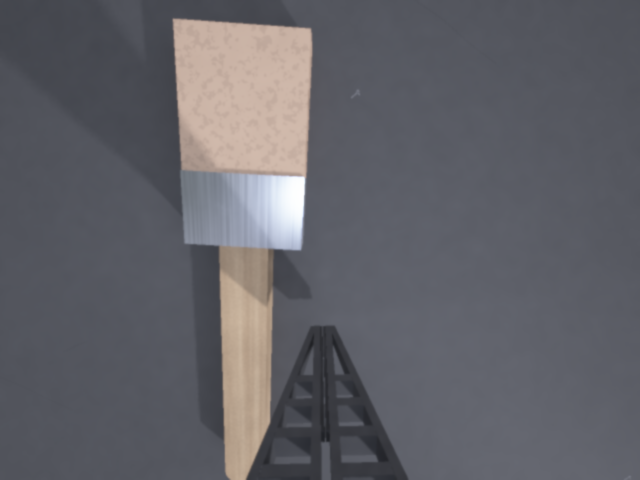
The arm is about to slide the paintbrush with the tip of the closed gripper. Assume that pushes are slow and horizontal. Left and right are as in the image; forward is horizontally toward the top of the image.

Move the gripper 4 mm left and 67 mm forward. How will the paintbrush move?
It slides along with almost no turn.

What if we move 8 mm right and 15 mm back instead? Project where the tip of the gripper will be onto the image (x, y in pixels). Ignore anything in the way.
[341, 361]

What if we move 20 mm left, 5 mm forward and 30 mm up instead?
[256, 373]

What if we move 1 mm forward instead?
[322, 328]
